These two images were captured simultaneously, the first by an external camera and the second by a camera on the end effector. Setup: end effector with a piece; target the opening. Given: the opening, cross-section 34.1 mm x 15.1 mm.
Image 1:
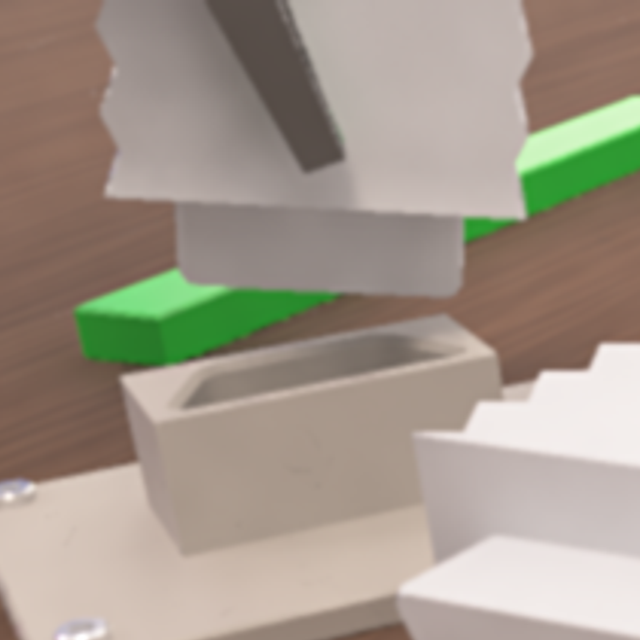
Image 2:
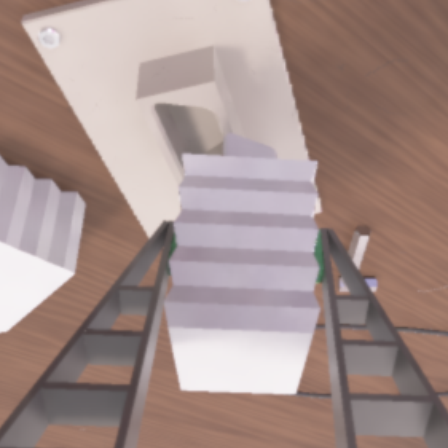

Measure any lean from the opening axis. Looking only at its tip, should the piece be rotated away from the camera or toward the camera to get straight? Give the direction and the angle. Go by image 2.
Away from the camera, 10°
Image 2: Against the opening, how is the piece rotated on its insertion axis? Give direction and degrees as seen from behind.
Clockwise 16°
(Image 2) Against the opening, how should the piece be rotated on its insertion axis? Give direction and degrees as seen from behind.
Anticlockwise 16°
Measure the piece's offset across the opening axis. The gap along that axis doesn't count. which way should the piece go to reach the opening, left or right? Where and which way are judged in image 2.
left
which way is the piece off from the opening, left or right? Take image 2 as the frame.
right
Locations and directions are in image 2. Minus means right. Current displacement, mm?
-14.5 mm
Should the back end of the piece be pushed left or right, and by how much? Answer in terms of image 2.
Right, 6°
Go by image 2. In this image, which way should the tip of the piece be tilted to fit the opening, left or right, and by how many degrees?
Left, 6 degrees
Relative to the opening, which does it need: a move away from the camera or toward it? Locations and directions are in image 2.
toward
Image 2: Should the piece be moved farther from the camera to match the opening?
No
